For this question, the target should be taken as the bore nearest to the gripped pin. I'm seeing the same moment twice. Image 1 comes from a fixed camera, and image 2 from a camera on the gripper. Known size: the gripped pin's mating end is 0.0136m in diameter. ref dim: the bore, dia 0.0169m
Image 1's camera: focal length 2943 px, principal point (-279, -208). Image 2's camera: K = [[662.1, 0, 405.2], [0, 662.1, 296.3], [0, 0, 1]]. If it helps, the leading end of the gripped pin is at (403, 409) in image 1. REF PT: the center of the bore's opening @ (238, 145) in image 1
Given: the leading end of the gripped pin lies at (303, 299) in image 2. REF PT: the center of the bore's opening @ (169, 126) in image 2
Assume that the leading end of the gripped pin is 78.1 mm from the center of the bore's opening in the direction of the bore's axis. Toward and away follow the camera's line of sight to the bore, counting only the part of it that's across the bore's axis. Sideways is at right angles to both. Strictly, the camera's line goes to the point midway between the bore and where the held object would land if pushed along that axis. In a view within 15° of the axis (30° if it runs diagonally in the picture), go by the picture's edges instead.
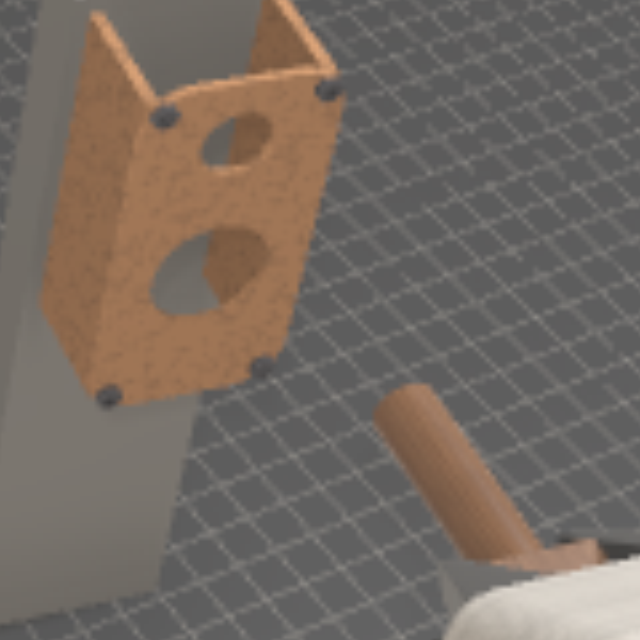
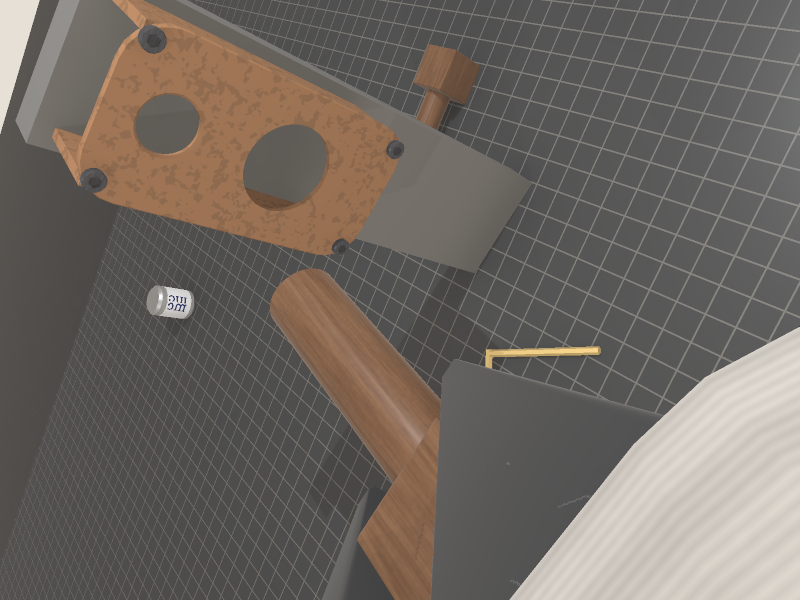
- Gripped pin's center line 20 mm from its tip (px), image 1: (454, 483)
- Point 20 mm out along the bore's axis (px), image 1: (279, 207)
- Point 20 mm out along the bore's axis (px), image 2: (197, 159)
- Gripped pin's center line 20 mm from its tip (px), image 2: (355, 363)
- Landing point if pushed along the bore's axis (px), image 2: (167, 131)
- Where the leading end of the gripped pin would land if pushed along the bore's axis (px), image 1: (232, 145)

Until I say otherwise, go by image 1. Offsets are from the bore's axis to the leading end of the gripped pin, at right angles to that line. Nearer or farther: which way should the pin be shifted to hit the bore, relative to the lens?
Farther

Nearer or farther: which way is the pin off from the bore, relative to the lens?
Nearer

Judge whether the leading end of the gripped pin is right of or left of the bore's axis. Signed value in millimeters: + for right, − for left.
-1.2

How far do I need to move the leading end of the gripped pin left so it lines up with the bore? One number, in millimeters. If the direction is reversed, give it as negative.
-1.2

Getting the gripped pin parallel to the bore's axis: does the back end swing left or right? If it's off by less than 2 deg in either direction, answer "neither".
neither

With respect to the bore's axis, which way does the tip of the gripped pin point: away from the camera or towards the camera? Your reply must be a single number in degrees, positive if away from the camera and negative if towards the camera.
0.8

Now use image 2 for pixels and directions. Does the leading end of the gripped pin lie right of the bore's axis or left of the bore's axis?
Left
